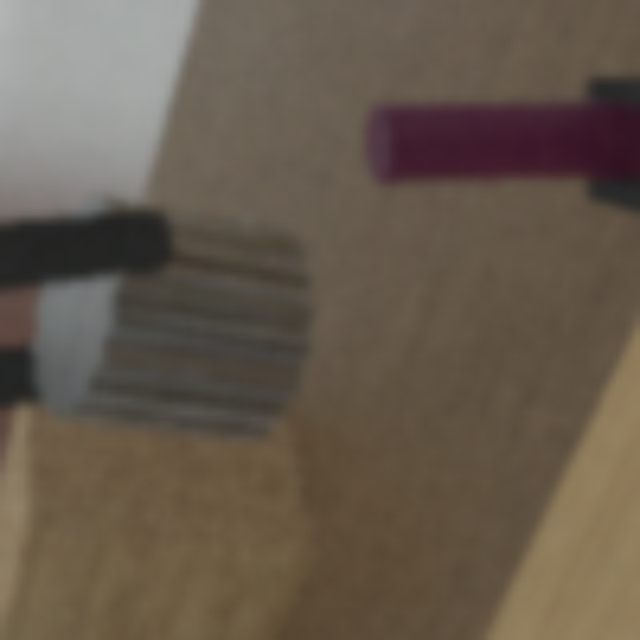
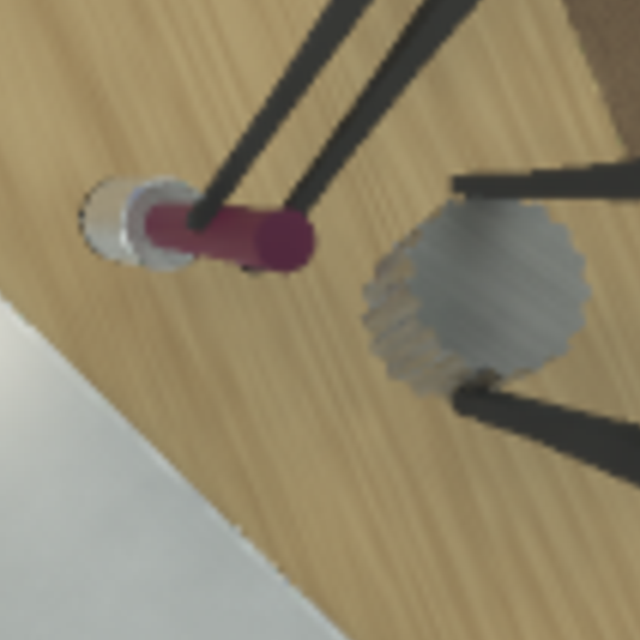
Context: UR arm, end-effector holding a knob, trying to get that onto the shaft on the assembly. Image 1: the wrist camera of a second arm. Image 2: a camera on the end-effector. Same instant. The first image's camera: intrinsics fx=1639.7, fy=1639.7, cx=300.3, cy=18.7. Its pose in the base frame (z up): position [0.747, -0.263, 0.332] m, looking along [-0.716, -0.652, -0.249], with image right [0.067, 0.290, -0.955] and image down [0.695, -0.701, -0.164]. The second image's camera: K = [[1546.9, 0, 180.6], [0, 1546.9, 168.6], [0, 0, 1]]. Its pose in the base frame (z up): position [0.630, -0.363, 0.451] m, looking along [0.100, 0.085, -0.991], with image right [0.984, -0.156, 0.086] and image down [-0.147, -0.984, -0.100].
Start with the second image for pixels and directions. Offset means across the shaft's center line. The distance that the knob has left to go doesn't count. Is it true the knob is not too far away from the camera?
No
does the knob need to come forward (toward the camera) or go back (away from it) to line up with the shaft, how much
forward, 14.4 mm
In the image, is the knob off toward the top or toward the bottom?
Bottom
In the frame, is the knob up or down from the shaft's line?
It's down from the line in the frame.
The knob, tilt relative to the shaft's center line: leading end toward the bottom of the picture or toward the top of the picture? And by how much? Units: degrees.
down, 15°
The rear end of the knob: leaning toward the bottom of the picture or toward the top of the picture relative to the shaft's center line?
up
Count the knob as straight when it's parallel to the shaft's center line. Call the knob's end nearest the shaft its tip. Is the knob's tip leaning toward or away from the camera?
It's leaning away from the camera.
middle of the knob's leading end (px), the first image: (262, 334)
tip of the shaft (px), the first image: (377, 144)
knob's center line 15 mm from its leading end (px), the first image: (89, 306)
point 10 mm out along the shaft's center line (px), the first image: (261, 146)
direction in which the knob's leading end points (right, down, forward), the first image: [0.88, 0.22, 0.42]
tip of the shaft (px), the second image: (286, 241)
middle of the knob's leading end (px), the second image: (444, 316)
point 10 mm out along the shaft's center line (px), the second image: (315, 245)
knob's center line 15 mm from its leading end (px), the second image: (494, 284)
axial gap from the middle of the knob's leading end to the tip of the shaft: 10.5 mm
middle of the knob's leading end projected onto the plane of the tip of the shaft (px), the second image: (405, 307)
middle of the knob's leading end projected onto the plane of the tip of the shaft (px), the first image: (386, 327)
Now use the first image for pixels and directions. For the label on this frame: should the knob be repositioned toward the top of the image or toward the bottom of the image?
Top
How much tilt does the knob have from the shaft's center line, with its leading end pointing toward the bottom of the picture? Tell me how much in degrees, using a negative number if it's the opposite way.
11
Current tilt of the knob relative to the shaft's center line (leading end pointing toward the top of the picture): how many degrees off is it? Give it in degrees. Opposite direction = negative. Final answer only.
-11
